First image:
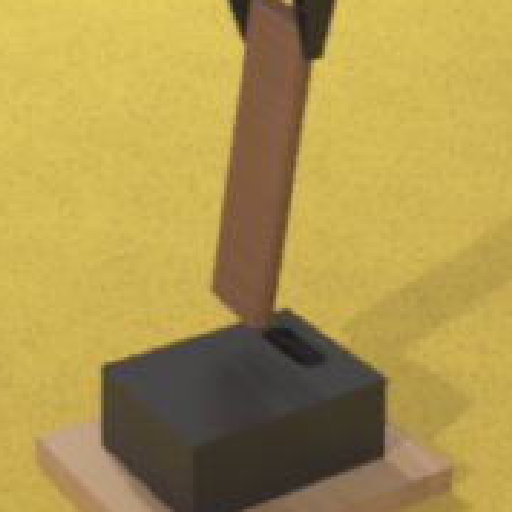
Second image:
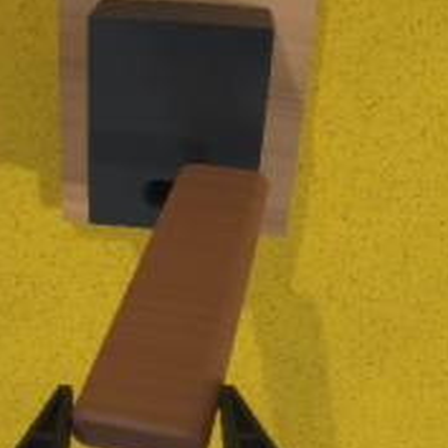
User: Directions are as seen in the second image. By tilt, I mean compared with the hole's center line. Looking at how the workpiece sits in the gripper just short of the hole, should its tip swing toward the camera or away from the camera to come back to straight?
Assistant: Its tip should swing 3° away from the camera.
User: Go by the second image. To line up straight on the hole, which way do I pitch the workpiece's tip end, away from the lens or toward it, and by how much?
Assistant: Away from the lens, 3°
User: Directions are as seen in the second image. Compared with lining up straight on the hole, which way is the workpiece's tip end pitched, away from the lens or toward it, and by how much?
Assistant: Toward the lens, 3°
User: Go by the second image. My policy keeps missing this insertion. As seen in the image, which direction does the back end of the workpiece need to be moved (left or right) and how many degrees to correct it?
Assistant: Right, 8 degrees
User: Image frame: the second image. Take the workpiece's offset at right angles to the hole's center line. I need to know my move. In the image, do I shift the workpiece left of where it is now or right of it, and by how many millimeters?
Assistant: Left of it, 12.2 mm
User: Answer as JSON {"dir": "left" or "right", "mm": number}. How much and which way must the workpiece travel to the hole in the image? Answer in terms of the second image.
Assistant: {"dir": "left", "mm": 12.2}
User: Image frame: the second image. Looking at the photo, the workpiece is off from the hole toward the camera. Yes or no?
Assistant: Yes
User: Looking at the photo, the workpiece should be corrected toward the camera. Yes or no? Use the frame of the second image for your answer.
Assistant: No
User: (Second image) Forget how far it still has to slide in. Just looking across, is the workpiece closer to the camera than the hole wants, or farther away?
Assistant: closer
